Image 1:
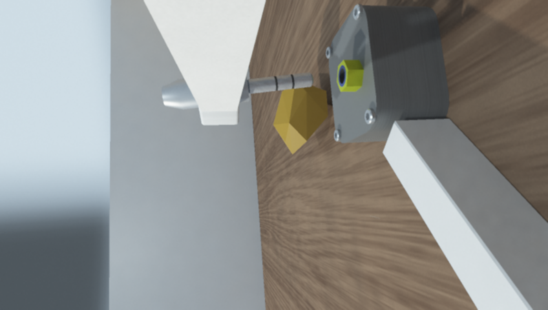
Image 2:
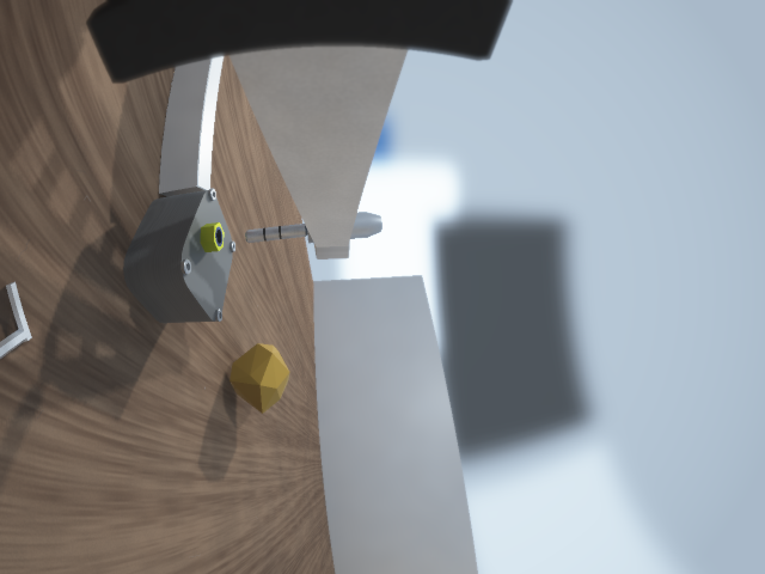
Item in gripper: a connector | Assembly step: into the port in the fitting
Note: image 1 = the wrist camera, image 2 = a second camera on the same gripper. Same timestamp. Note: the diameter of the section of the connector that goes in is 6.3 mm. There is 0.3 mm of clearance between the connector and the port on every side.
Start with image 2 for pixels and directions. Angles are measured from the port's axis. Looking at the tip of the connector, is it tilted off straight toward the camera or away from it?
Toward
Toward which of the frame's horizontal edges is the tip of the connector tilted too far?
Toward the bottom edge
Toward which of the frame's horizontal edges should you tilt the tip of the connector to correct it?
Toward the top edge
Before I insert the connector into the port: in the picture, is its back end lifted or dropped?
Lifted
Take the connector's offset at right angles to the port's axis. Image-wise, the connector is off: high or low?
Low
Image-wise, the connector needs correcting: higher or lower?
Higher
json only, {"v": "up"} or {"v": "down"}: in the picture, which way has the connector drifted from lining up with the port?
{"v": "down"}
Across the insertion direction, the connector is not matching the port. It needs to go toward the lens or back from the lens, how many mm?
Toward the lens, 2.0 mm.
